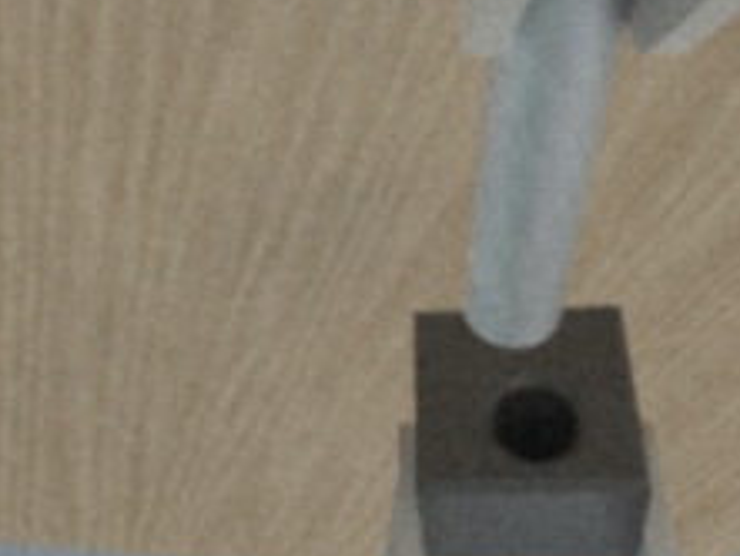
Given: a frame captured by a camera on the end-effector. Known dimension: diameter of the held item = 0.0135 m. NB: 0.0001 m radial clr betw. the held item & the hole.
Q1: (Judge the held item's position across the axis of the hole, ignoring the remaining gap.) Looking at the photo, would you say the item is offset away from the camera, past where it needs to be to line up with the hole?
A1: Yes

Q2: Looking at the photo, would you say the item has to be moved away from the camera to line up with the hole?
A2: No

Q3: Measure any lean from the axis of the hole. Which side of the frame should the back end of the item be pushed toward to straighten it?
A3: Left

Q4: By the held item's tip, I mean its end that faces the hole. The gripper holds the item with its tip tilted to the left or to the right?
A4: The tip is tilted to the left.

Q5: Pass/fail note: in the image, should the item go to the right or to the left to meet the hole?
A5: To the right

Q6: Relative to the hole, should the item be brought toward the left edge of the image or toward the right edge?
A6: It should be brought toward the right edge.
